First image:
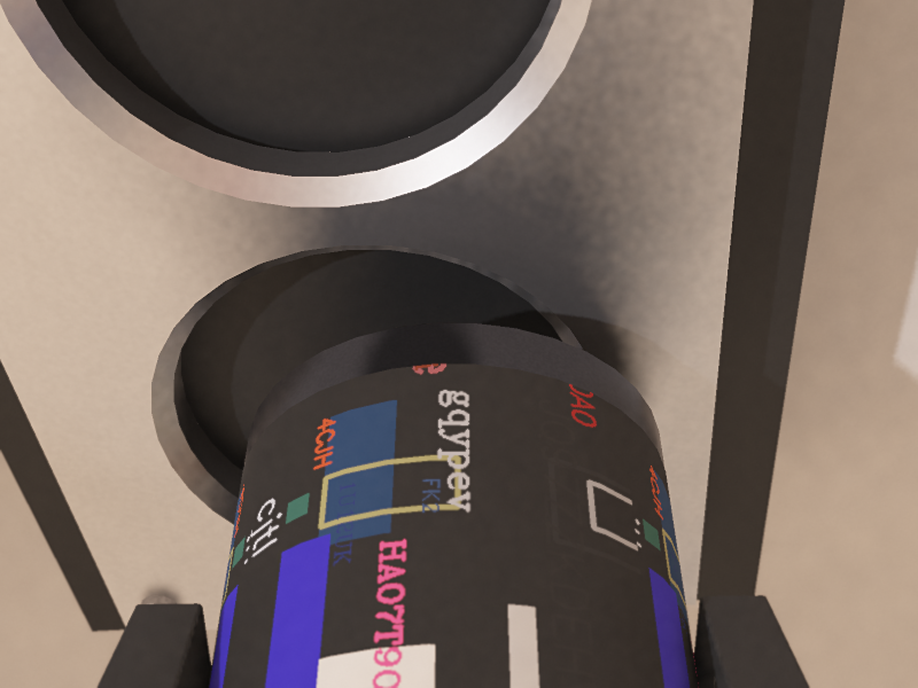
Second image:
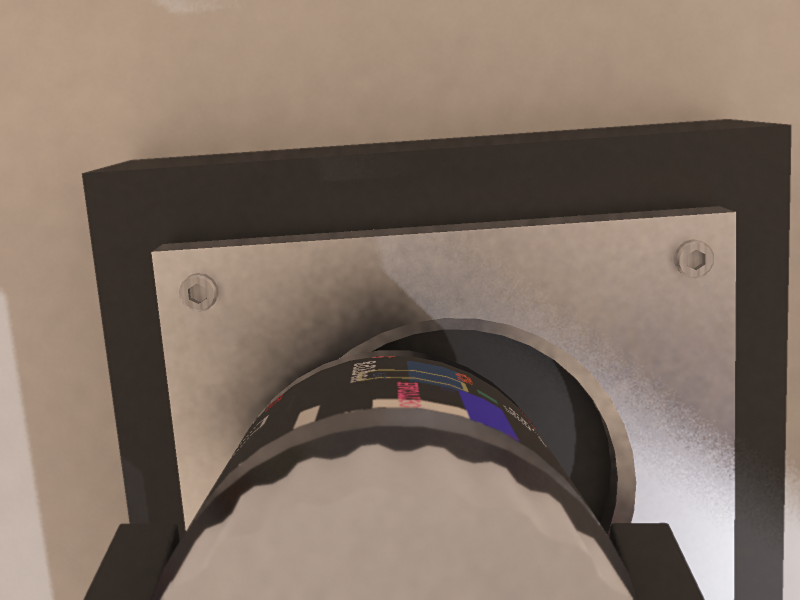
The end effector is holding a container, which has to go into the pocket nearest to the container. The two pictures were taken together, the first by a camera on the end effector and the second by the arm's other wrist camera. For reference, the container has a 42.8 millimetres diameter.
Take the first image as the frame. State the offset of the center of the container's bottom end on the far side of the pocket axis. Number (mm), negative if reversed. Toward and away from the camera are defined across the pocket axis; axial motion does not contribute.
-1.1
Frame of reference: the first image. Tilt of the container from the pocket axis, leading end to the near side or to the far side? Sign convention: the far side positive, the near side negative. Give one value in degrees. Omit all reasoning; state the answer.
-7
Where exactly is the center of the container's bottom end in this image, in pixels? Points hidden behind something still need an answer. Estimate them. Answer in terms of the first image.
x=454, y=447
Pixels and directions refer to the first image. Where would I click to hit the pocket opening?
x=377, y=426
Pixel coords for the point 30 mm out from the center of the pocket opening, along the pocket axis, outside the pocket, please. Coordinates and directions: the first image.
x=360, y=666
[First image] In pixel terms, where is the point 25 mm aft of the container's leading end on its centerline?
x=453, y=668
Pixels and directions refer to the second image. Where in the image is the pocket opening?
x=454, y=494
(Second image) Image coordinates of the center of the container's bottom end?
x=392, y=510
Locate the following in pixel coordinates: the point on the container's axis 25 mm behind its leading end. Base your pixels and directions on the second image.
x=393, y=585
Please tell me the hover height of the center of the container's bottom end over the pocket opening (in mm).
3.9 mm
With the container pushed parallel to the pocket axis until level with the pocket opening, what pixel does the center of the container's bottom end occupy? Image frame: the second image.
x=392, y=498
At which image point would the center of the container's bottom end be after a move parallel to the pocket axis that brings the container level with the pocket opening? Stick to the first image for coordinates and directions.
x=454, y=422
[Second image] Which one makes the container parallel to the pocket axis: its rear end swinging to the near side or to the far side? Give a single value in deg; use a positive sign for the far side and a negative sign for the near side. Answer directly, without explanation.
7
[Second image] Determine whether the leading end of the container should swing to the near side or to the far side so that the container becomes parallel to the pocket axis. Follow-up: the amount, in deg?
Near side, 7 deg
